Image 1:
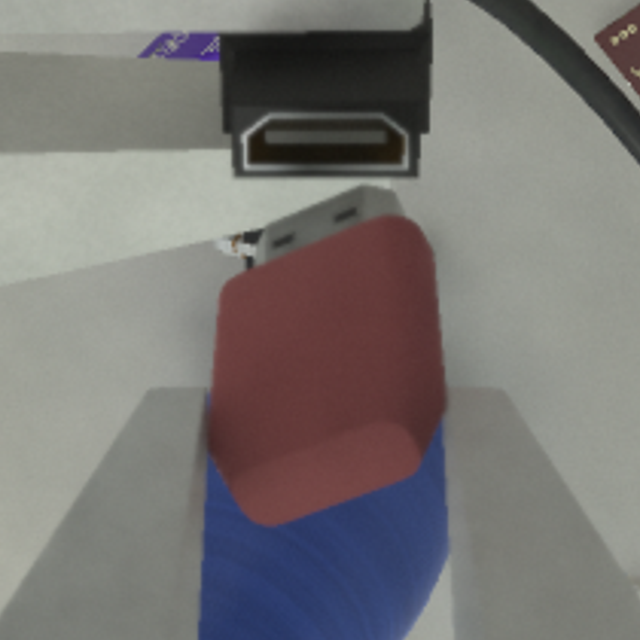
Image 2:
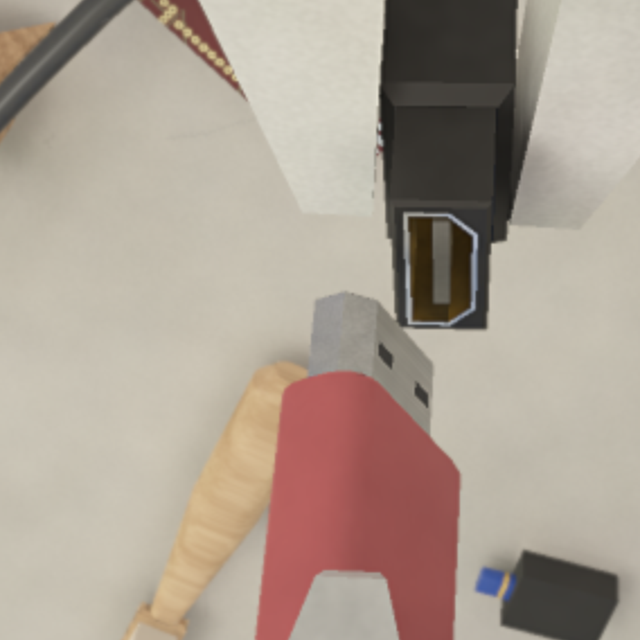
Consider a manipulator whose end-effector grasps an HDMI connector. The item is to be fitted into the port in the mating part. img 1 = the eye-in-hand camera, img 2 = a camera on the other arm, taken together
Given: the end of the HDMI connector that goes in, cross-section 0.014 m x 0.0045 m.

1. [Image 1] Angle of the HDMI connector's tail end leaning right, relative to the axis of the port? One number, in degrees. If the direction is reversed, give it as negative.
0

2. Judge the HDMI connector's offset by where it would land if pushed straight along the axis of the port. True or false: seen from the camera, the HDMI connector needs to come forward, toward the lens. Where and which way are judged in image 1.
True

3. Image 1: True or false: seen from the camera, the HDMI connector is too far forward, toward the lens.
False

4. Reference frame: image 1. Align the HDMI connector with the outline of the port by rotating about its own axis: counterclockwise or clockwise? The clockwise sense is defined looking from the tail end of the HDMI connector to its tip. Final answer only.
Clockwise

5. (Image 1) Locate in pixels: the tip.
(325, 221)

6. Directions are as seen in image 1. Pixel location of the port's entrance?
(325, 141)

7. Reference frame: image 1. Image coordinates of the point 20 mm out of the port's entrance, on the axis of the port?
(325, 261)

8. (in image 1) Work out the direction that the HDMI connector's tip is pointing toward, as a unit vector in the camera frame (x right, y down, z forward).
[0.00, -0.64, 0.77]

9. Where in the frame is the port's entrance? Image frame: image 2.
(440, 271)

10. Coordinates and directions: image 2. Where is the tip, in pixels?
(382, 337)

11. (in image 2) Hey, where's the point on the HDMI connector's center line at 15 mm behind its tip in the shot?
(370, 499)

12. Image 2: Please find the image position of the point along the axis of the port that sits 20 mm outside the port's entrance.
(429, 482)

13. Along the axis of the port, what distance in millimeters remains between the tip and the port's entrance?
6.7 mm

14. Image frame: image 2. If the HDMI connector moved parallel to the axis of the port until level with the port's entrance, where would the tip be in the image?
(387, 270)

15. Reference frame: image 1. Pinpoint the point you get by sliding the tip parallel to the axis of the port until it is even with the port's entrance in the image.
(325, 183)
